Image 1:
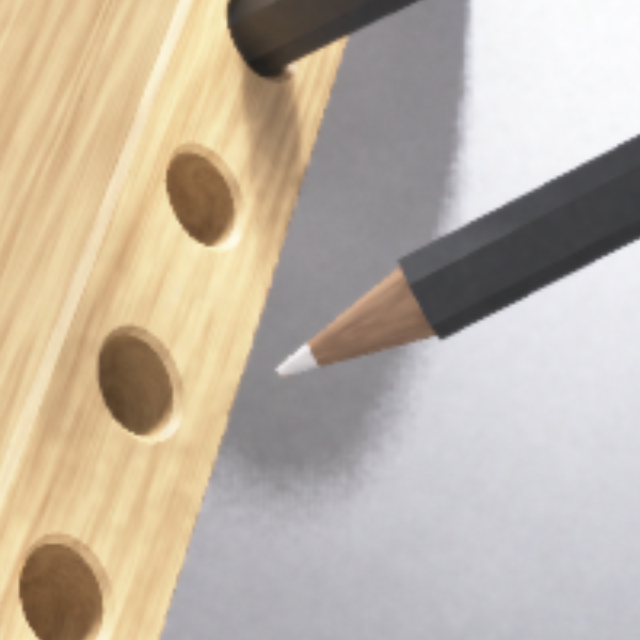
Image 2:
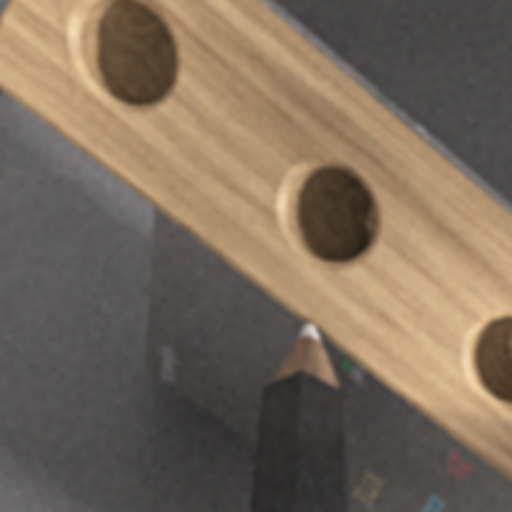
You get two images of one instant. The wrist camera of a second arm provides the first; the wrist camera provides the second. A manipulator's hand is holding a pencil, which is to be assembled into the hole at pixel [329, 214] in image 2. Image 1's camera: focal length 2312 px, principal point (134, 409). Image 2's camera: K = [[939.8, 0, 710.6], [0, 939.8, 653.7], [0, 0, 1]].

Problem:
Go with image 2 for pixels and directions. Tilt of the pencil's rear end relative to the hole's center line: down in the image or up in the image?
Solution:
Down
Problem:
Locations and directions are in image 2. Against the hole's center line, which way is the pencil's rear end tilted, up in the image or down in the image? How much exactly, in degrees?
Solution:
Down, 28 degrees
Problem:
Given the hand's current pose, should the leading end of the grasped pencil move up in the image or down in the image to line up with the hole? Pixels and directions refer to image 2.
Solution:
Up
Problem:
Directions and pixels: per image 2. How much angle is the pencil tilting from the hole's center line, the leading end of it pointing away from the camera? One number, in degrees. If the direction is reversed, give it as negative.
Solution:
15
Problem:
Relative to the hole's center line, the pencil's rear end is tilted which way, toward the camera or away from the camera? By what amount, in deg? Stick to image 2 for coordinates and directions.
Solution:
Toward, 15 degrees
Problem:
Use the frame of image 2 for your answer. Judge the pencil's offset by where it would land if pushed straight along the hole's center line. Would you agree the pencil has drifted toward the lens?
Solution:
No
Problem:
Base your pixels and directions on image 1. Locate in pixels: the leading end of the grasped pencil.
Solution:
(279, 372)
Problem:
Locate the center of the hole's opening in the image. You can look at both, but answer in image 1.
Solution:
(141, 383)
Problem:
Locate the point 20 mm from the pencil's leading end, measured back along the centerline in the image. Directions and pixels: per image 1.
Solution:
(432, 293)
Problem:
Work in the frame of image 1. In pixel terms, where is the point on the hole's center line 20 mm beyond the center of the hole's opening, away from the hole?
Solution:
(269, 332)
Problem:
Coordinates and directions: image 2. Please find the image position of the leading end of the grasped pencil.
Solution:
(309, 327)
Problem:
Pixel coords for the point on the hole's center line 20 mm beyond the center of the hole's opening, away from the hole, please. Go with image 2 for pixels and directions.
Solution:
(269, 202)
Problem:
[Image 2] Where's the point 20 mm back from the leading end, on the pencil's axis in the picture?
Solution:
(305, 416)
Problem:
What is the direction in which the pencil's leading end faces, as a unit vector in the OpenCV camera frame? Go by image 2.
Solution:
[-0.24, -0.75, 0.61]
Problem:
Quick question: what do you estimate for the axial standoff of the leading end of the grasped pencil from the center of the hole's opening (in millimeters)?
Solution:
8.7 mm
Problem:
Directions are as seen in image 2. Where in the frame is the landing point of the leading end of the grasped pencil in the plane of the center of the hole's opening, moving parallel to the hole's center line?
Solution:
(332, 324)
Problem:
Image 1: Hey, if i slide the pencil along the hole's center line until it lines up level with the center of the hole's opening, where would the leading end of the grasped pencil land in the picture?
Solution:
(225, 393)
